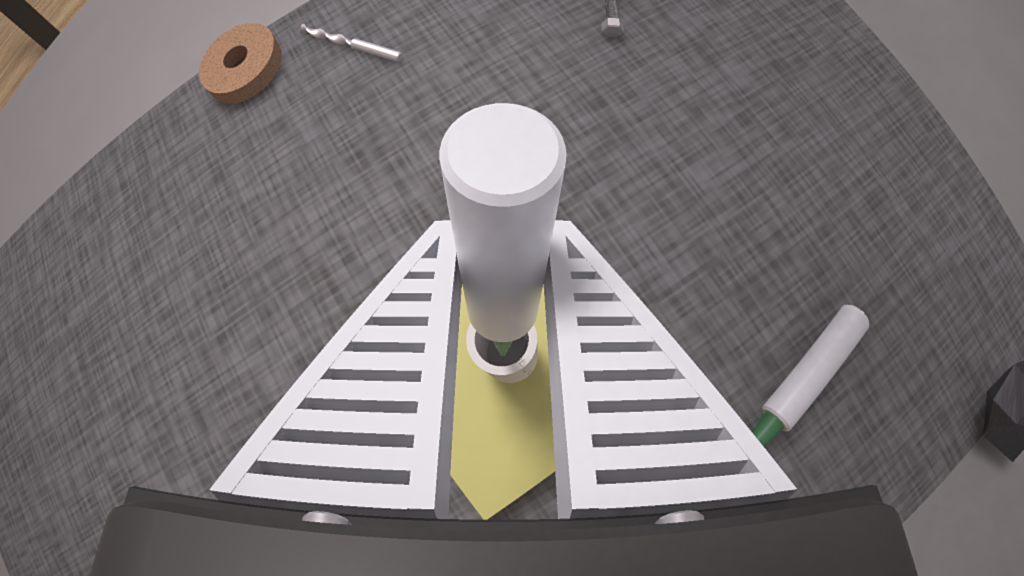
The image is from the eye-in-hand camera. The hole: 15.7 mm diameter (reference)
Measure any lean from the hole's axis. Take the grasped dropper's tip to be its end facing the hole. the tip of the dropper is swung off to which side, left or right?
left
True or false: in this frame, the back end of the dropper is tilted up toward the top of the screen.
True
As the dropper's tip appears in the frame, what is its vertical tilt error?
Tip tilted down
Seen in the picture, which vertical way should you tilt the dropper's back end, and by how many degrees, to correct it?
Down, 8.3°
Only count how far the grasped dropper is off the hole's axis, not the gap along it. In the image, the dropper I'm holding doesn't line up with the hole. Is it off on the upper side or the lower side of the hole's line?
lower
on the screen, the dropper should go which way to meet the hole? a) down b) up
b
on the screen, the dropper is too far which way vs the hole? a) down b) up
a
